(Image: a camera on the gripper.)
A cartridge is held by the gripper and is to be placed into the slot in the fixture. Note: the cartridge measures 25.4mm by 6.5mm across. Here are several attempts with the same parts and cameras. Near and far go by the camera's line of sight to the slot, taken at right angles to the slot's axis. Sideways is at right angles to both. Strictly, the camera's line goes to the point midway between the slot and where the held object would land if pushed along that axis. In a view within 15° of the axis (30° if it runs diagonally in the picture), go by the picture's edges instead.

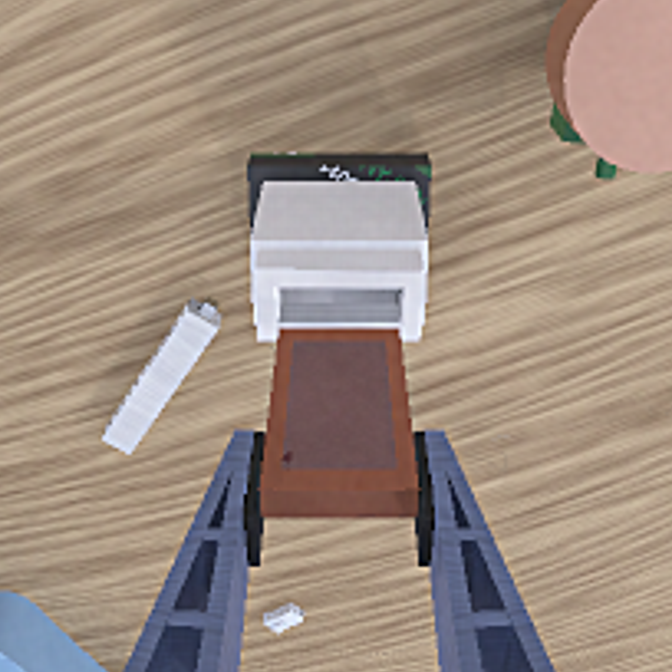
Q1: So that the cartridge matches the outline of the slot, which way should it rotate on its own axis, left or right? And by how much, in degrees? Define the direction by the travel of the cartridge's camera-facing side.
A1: 0°

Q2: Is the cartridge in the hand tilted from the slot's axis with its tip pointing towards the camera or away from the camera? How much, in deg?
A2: 0°

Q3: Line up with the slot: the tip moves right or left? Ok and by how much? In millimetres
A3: 0.0 mm

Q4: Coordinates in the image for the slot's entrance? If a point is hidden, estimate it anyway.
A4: [339, 307]

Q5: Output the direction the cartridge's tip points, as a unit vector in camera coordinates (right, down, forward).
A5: [0.00, -0.35, 0.94]

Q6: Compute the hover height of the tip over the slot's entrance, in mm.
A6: 14.5

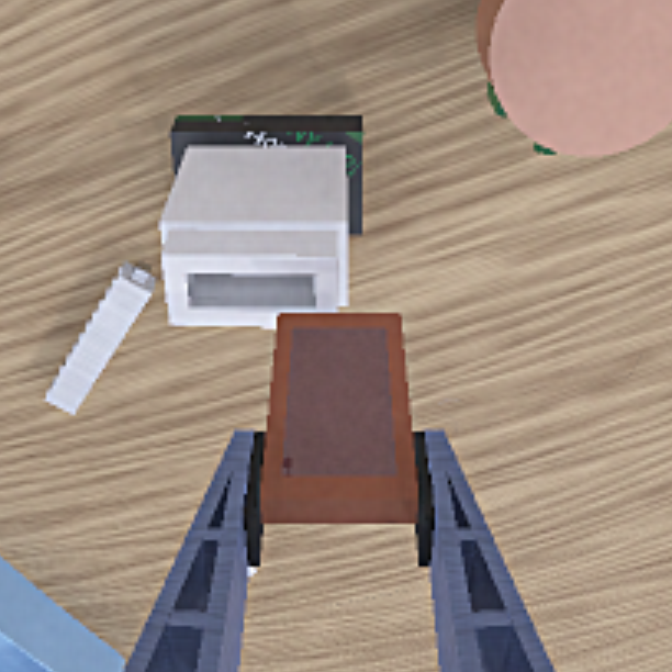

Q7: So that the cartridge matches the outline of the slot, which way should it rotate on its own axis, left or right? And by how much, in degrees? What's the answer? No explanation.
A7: 0°

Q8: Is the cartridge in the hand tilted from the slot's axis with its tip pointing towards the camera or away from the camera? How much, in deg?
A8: 0°

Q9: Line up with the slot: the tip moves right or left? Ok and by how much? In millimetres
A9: 19.3 mm left

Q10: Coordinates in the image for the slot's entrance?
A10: [250, 293]

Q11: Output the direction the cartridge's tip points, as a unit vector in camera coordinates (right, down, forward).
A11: [0.00, -0.46, 0.89]

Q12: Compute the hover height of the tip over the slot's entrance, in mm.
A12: 8.4

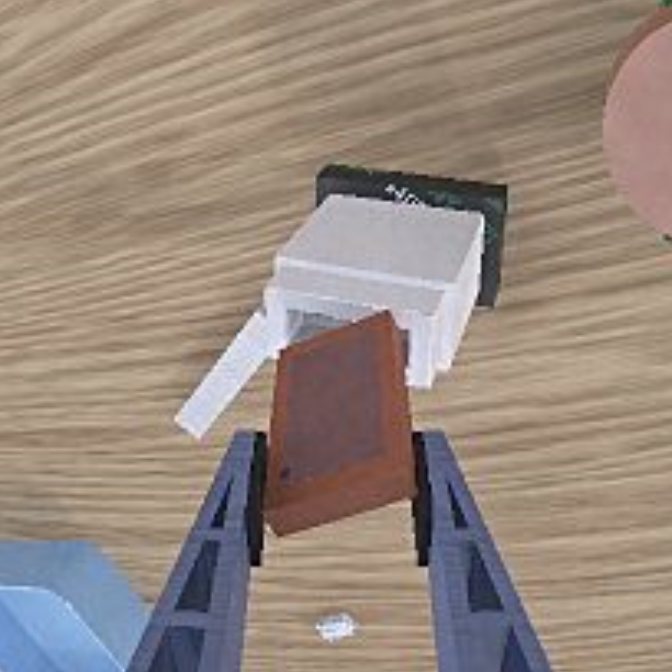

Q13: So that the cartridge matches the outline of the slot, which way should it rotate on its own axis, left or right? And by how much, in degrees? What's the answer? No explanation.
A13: 24° right

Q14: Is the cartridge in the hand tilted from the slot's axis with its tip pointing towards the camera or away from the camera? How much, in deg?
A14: 9° away

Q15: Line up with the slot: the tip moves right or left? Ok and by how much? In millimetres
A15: 1.0 mm right

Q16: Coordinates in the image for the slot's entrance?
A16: [346, 338]

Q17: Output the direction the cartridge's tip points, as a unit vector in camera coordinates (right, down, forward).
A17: [0.00, -0.35, 0.94]

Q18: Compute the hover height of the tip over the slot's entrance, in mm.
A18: 4.4

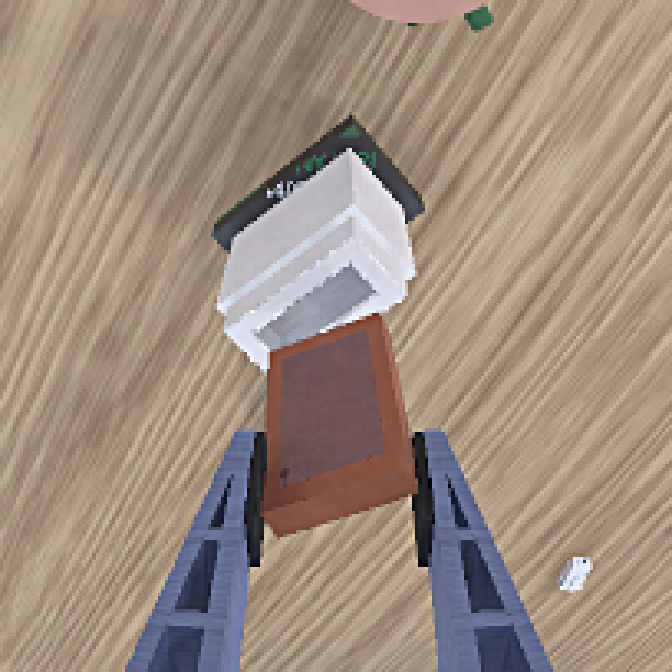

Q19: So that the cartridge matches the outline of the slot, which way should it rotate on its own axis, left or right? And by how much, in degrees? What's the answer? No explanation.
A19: 17° left

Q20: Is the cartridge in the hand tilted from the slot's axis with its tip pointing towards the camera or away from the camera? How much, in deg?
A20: 1° away

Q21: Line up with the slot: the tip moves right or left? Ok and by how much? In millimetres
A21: 3.5 mm left

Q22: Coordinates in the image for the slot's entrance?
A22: [313, 314]

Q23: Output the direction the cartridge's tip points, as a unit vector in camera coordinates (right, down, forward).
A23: [-0.05, -0.34, 0.94]

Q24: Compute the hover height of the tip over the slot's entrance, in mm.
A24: 9.5

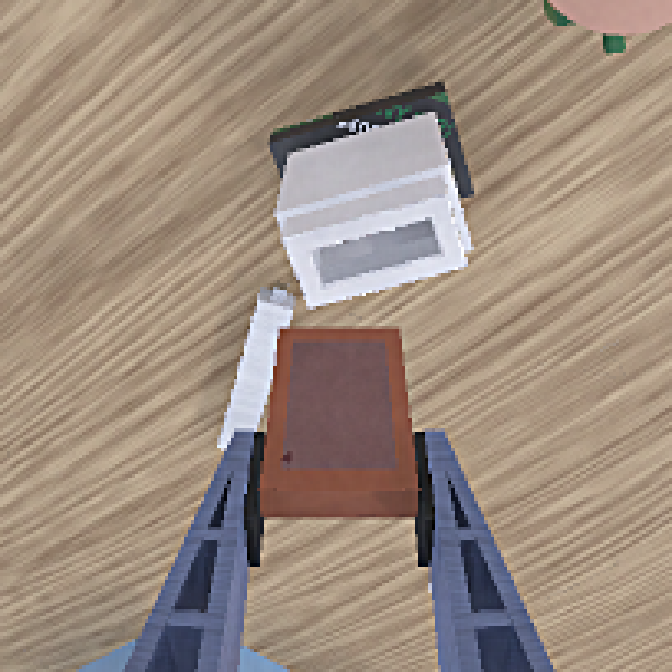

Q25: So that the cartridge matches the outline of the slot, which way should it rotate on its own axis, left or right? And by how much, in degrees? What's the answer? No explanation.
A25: 18° left

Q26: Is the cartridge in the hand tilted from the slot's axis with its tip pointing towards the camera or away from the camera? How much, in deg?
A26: 2° away

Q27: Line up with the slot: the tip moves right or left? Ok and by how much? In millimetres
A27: 7.6 mm right

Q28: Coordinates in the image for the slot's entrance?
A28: [375, 254]

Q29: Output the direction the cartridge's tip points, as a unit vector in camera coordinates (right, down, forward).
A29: [0.00, -0.35, 0.94]

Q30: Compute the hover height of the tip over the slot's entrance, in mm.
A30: 17.1

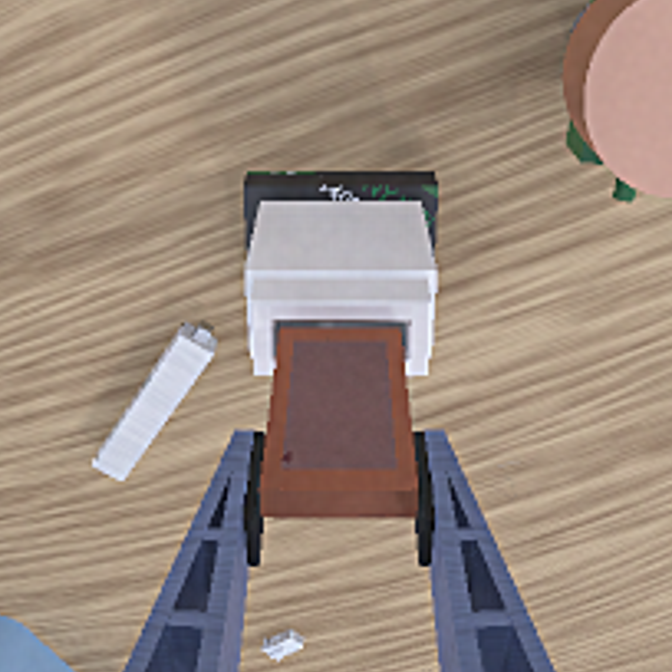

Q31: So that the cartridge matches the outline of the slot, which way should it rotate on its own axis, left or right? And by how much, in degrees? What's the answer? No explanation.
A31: 0°

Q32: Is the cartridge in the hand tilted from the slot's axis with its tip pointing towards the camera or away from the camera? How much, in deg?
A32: 0°

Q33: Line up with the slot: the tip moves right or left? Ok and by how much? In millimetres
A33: 0.2 mm right

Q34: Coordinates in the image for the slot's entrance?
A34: [340, 341]

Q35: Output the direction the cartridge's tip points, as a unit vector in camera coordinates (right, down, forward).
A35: [0.00, -0.35, 0.94]

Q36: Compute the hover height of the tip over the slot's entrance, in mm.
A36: 0.2
